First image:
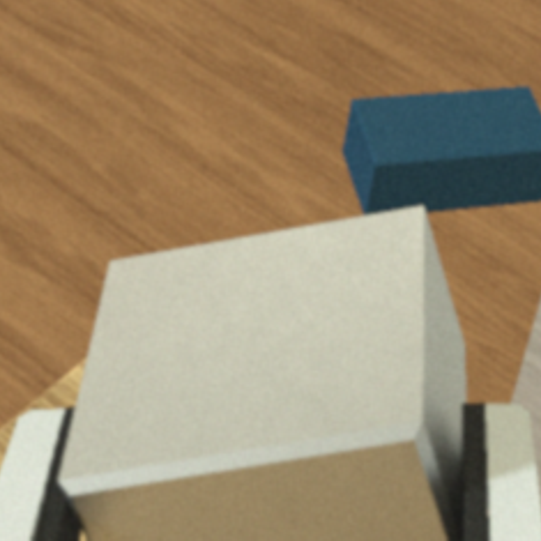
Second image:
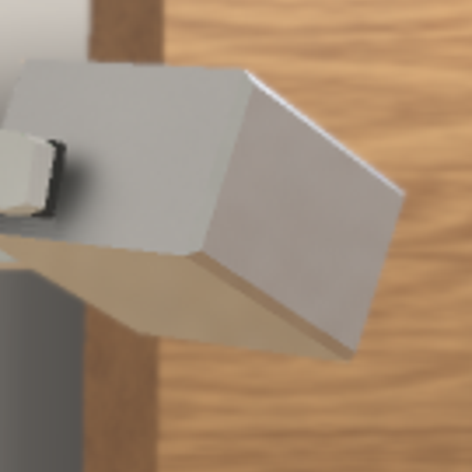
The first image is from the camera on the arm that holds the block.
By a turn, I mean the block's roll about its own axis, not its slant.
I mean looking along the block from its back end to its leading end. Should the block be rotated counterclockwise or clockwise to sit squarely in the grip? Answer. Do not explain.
clockwise
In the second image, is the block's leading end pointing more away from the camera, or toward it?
toward
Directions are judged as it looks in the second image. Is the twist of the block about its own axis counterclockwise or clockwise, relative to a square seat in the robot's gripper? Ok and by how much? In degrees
clockwise, 12°
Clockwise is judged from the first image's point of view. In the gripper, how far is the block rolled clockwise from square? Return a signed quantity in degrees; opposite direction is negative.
-12
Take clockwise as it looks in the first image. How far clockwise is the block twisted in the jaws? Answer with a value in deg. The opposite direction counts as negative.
-12
